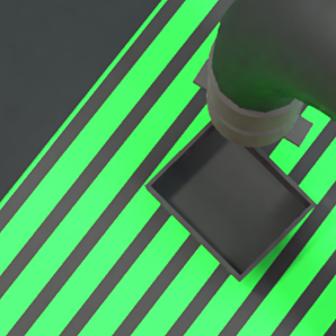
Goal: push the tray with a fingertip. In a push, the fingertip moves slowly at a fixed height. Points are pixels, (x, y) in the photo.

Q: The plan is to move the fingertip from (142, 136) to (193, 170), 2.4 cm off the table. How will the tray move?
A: It slides along with almost no turn.
